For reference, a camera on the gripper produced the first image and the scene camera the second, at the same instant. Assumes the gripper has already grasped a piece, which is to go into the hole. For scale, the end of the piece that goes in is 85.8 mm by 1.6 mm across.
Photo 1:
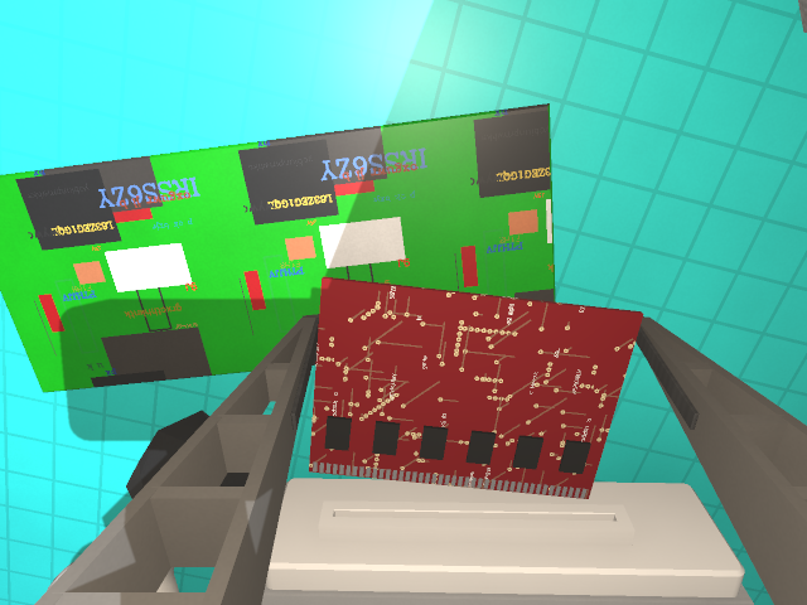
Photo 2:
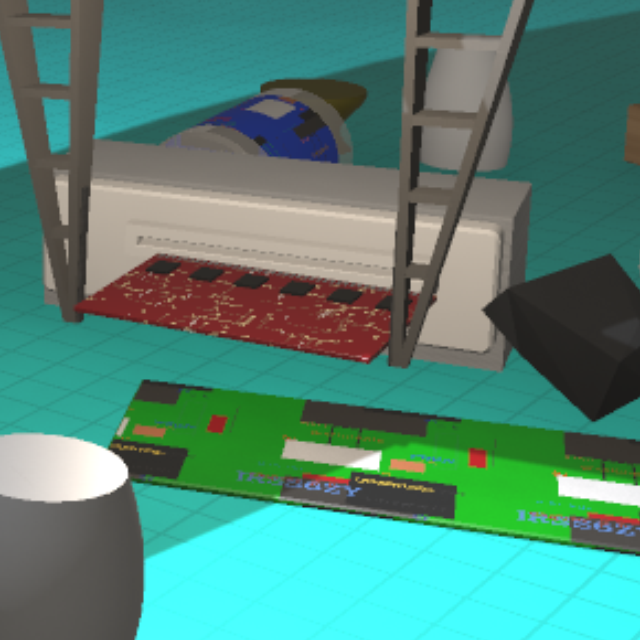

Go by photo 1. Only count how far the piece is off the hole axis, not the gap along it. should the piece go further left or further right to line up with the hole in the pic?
further right
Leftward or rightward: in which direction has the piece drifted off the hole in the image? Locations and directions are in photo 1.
Leftward
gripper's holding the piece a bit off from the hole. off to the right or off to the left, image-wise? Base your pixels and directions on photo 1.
to the left
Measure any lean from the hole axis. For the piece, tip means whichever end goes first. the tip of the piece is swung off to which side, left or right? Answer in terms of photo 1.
left
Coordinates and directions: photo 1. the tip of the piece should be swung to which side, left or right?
right
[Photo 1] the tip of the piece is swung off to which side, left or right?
left
